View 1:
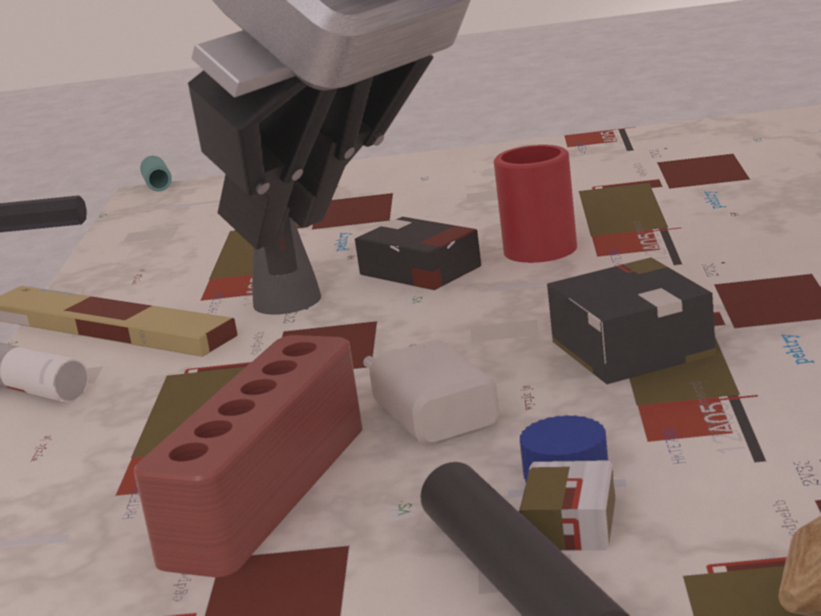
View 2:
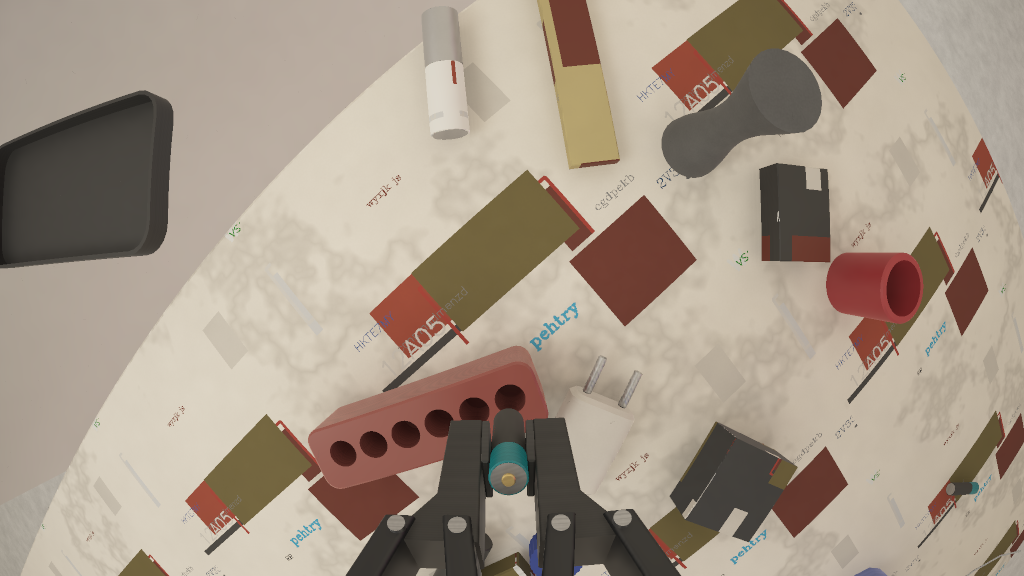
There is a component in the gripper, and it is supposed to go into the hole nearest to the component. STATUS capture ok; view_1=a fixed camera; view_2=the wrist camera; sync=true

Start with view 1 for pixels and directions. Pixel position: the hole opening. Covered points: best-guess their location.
(299, 349)
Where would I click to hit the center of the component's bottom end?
(283, 270)
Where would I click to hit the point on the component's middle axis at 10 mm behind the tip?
(278, 244)
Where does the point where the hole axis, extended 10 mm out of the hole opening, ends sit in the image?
(295, 323)
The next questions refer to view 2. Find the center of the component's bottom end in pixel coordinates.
(508, 422)
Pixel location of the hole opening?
(510, 399)
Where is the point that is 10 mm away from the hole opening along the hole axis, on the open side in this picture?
(510, 406)
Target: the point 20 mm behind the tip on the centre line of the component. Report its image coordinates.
(508, 444)
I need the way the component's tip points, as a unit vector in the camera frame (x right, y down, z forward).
[-0.01, -0.06, 1.00]
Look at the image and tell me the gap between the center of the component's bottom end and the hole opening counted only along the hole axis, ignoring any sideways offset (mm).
30.4
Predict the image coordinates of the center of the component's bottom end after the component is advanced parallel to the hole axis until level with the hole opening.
(508, 397)
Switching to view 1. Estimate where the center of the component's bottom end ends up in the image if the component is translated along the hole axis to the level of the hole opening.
(296, 349)
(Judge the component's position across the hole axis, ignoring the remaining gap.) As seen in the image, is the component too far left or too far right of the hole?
Too far left
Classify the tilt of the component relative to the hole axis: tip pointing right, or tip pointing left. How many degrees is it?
0.1° left
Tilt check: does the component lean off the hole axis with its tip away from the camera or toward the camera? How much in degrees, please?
0.1° toward
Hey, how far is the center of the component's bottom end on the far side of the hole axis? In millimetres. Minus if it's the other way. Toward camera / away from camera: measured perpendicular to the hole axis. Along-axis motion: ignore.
0.4
